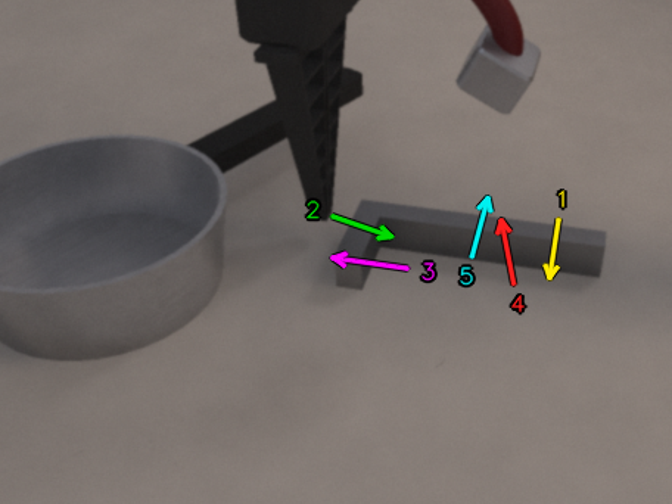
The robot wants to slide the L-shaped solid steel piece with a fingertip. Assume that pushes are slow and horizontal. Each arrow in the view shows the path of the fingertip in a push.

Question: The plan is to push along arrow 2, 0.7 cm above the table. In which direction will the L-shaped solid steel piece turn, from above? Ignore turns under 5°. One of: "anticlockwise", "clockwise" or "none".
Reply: none
